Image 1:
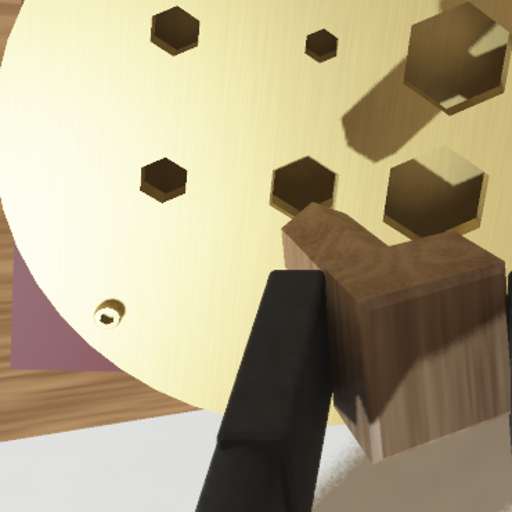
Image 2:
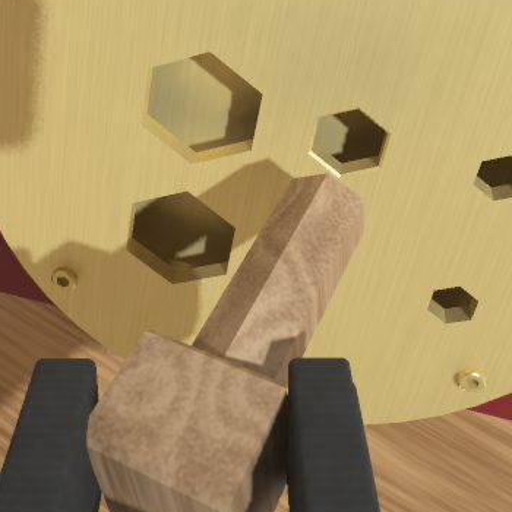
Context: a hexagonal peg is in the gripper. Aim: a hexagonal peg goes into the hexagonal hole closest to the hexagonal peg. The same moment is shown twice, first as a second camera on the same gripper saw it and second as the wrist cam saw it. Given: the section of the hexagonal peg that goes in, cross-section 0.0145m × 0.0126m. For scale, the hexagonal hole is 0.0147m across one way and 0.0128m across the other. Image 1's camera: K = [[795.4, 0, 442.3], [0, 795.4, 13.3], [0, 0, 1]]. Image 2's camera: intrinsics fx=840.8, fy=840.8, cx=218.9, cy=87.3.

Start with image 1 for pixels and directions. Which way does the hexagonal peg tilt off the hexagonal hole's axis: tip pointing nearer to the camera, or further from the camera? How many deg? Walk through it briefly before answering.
Tip at (316,239)
50 mm back along its center line: (428,347)
If it were straight, that would be at (317,447)
The difference has a component of 73.5 px nearer to the camera
At about 6.66 px/mm, that's 73.5 / 6.66 = 11.0 mm
Its back end leans asin(11.0 / 50) = 13° that way, so its tip points further from the camera
So: further, 13 degrees

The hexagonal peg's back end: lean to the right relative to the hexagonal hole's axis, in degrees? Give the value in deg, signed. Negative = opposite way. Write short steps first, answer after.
Tip at (316,239)
50 mm back along its center line: (428,347)
If it were straight, that would be at (317,447)
The difference has a component of 111.2 px to the right
At about 7.86 px/mm, that's 111.2 / 7.86 = 14.1 mm
Its back end leans asin(14.1 / 50) = 16° that way, so its tip points to the left
So: 16

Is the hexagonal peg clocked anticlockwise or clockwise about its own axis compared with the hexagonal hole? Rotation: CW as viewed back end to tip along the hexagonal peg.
anticlockwise

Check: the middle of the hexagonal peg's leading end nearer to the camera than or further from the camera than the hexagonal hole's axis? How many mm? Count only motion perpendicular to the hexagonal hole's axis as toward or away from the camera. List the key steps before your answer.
Image 1: tip at (316,239), hexagonal hole at (304,189)
Image 2: tip at (328,204), hexagonal hole at (348,143)
Let g be the gap along the axis, d the offset away from image 1's camera, and s the offset to the right in image 1
s ≈ 2.4 mm
In image 1 it looks 9.1 mm out along the axis: 0.45 g + 0.89 d - 0.01 s = 9.1
In image 2 it looks 10.2 mm out along the axis: 0.53 g - 0.85 d - 0.03 s = 10.2
Solving: g = 19.8 mm, d = 0.2 mm
So: further, 0.2 mm
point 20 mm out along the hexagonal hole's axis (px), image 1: (303,239)
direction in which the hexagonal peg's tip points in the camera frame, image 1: [-0.44, -0.02, 0.90]
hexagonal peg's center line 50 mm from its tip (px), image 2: (178,478)
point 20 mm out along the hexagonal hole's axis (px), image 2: (342,207)
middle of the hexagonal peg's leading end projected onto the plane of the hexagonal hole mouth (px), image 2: (336,141)
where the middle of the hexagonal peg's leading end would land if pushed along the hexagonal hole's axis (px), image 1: (315,190)
